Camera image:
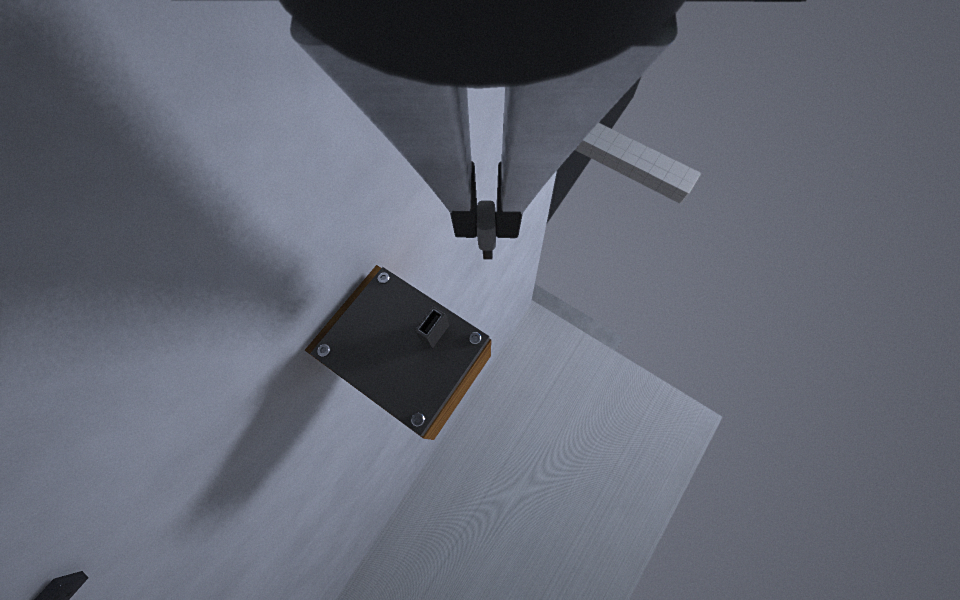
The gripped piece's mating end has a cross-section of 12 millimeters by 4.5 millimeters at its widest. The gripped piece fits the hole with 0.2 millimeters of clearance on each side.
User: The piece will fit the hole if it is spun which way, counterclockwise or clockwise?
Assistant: clockwise
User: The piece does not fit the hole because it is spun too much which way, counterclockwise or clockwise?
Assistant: counterclockwise
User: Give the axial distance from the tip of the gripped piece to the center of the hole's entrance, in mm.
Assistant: 18 mm
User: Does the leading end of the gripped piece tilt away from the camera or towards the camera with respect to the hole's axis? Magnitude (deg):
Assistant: away, 1°
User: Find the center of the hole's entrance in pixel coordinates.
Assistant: (430, 322)
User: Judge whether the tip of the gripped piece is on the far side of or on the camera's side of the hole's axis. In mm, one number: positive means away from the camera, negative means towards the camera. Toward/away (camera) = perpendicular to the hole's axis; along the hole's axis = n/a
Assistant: 25
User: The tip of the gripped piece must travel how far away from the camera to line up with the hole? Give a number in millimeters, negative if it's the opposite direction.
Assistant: -25
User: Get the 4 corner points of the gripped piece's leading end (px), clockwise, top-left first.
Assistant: (483, 236), (492, 236), (492, 259), (483, 259)
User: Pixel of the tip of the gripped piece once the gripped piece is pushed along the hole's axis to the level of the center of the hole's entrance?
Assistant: (488, 264)
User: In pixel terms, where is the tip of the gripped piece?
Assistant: (488, 248)
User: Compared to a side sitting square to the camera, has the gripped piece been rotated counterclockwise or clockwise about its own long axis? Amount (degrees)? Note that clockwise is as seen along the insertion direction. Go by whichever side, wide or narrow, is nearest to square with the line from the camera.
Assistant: clockwise, 4°
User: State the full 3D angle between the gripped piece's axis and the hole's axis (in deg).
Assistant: 2°
